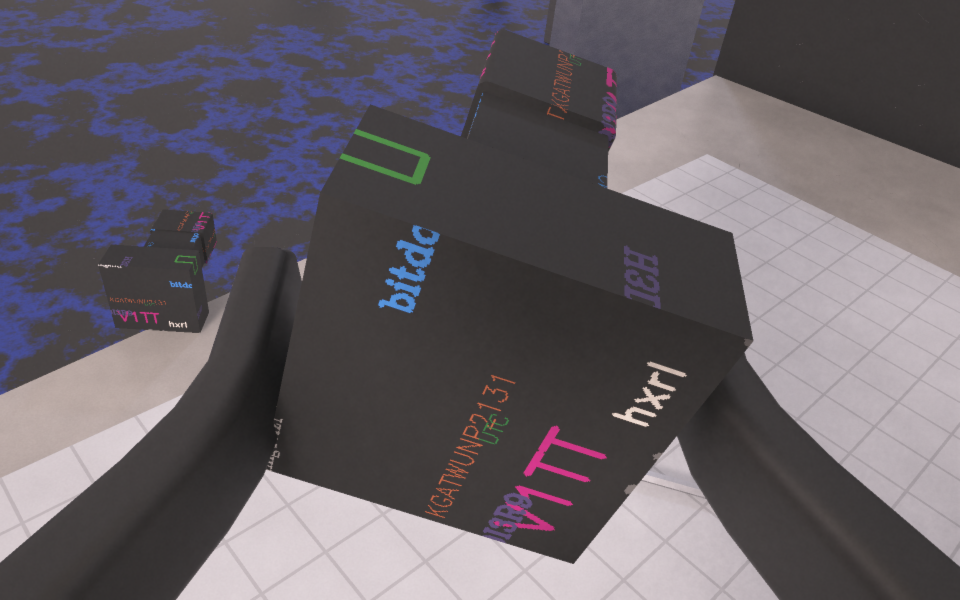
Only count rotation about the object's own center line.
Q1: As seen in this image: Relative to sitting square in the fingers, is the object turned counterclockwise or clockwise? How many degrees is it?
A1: 17° clockwise
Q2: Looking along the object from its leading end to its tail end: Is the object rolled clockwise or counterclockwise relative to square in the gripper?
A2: counterclockwise
